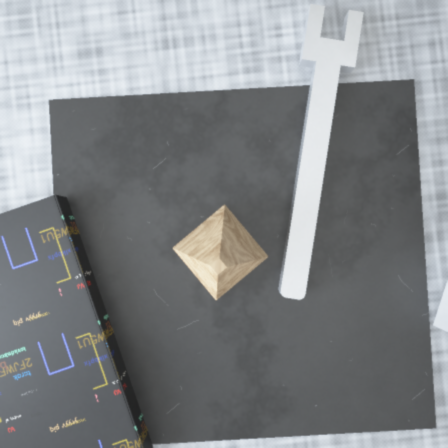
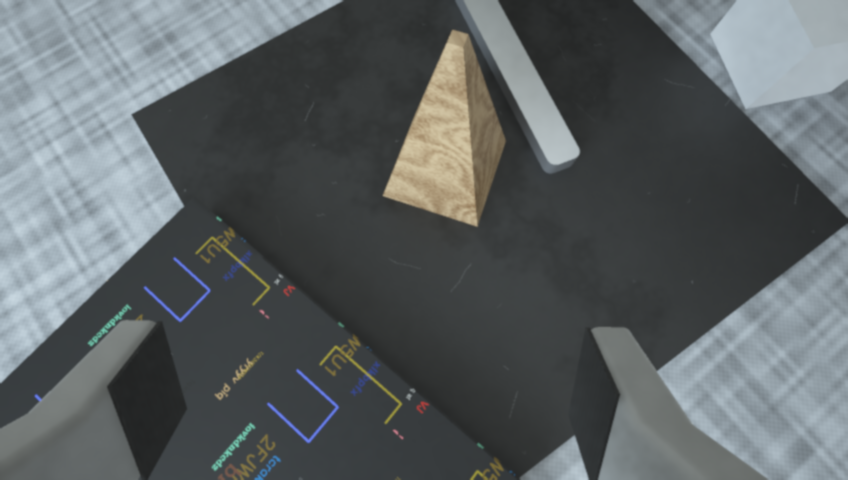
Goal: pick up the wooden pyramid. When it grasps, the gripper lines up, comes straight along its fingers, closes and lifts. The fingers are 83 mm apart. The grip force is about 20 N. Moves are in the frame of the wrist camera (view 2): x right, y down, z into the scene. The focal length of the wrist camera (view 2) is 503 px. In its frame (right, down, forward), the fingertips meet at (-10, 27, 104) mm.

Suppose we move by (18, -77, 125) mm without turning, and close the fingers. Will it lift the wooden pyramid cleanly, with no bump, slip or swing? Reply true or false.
true

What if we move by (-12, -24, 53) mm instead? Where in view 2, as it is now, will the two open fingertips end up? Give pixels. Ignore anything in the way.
(221, 248) and (487, 251)
